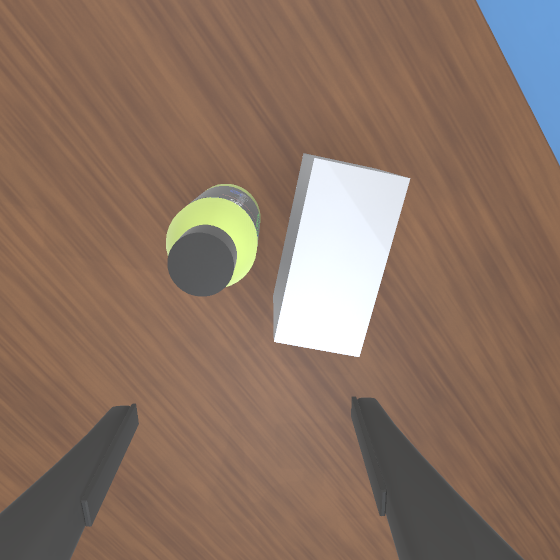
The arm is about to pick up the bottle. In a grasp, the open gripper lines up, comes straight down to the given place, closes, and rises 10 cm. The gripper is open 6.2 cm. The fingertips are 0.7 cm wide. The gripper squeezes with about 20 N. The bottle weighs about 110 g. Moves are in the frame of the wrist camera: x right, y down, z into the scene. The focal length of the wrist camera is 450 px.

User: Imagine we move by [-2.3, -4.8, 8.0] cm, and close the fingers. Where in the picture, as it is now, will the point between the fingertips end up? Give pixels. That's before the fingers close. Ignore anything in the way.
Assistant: [208, 258]

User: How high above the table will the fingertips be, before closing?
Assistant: 9.8 cm

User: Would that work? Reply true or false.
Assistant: true

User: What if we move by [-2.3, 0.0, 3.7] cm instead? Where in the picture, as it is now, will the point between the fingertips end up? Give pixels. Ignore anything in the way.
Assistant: [192, 381]

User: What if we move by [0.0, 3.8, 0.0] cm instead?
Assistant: [244, 539]

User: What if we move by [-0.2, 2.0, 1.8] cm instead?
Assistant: [243, 453]

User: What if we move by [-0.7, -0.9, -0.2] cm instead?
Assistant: [221, 380]
